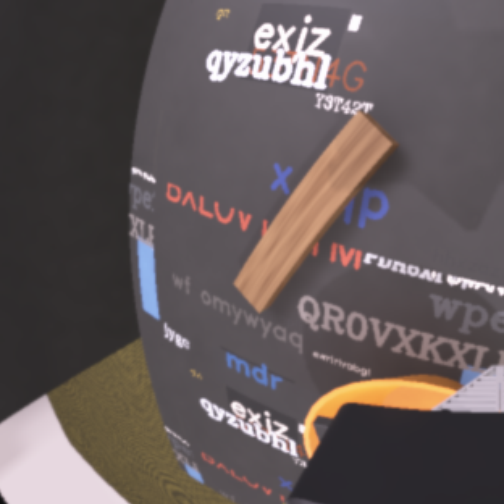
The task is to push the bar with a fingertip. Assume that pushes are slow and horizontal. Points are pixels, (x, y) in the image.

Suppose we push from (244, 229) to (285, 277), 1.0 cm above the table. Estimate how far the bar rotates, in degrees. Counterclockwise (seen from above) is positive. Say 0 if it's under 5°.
22
